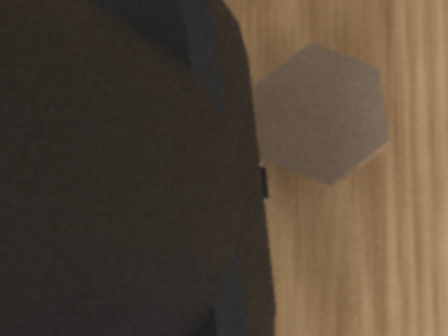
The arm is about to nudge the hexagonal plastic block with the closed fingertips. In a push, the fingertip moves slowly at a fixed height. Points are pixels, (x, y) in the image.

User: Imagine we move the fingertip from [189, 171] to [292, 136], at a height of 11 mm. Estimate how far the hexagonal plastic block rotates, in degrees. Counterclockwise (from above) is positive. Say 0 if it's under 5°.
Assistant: 0
